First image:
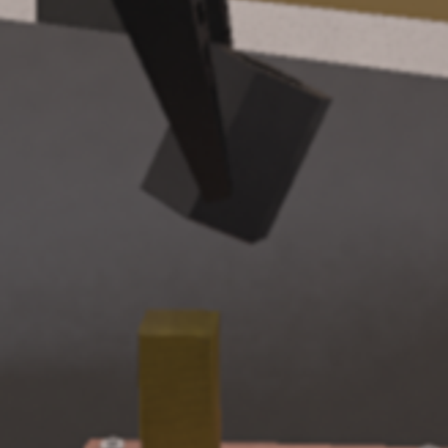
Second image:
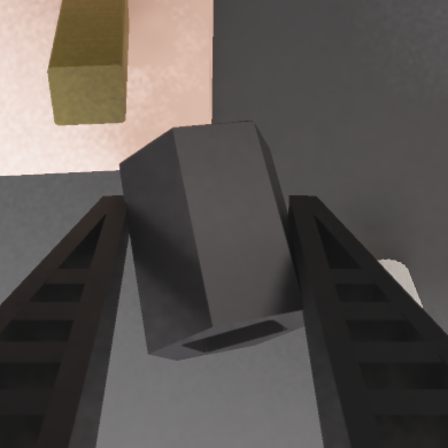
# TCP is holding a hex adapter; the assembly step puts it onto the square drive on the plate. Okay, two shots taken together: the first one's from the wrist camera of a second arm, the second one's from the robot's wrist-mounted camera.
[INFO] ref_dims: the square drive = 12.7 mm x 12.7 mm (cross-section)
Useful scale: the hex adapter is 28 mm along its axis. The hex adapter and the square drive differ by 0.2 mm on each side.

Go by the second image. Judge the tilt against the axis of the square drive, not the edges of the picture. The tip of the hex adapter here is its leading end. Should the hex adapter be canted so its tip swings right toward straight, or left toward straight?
Right
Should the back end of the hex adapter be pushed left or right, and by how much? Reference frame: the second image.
Left, 9.5°
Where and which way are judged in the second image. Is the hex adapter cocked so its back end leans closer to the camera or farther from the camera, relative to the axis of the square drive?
Farther
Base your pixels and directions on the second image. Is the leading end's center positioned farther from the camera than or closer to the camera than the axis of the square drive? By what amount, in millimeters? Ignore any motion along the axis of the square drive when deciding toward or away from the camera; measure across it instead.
Farther, 1.6 mm
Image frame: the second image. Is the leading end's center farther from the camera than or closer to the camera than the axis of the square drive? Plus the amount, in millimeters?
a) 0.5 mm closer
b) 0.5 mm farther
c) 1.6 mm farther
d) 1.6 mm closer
c
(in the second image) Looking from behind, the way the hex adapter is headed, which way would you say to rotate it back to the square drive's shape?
Clockwise.
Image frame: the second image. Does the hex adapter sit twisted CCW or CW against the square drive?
It sits twisted 20.1° CCW.
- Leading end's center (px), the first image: [204, 214]
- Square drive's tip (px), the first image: [179, 322]
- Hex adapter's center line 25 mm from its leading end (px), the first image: [264, 85]
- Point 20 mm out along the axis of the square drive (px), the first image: [177, 207]
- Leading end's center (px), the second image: [196, 154]
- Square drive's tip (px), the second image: [87, 96]
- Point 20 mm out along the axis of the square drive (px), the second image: [78, 177]
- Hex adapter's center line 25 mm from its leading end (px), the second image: [232, 315]
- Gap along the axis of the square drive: 13.5 mm
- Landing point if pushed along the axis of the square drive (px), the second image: [191, 102]
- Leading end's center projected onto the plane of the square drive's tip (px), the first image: [204, 287]
